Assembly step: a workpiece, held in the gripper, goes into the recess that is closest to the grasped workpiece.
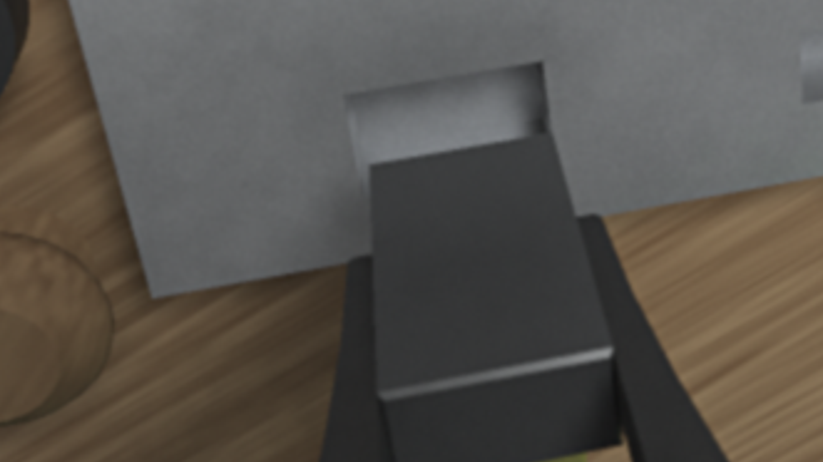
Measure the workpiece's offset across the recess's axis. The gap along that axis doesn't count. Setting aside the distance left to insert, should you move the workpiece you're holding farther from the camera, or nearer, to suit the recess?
Farther
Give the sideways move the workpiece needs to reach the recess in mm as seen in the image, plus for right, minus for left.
-1.0 mm
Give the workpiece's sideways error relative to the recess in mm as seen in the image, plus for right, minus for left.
+1.0 mm
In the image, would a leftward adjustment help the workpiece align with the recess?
Yes
